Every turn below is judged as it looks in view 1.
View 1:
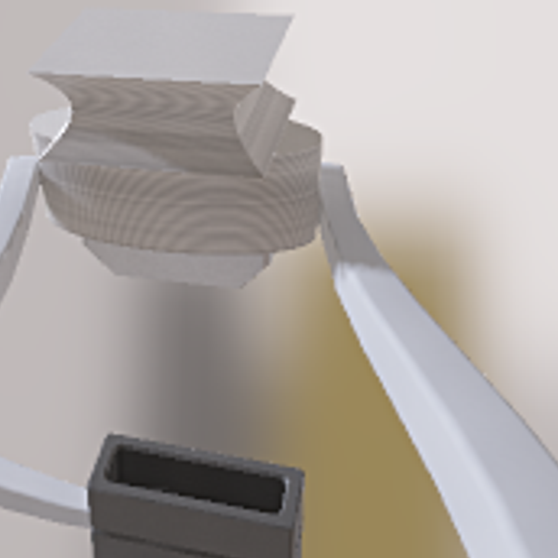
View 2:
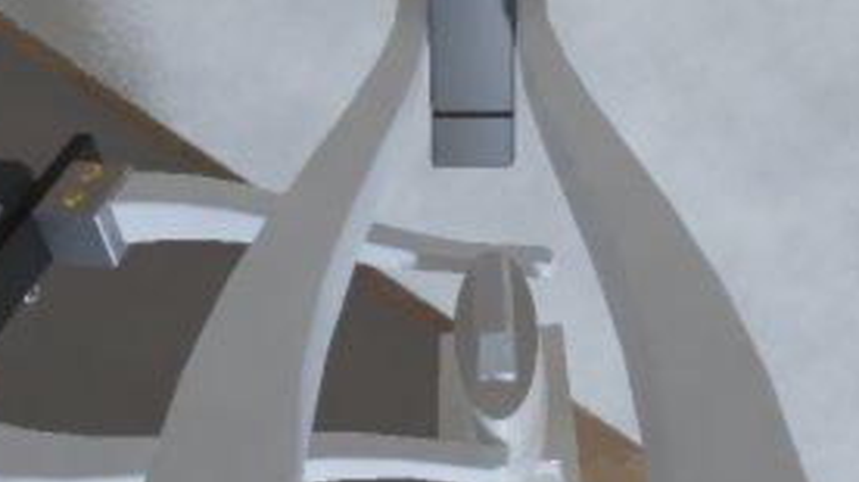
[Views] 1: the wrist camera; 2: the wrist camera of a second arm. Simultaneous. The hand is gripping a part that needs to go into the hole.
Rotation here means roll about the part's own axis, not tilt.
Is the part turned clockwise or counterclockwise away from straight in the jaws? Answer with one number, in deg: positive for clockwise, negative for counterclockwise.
15

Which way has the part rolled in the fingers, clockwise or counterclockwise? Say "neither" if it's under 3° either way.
clockwise
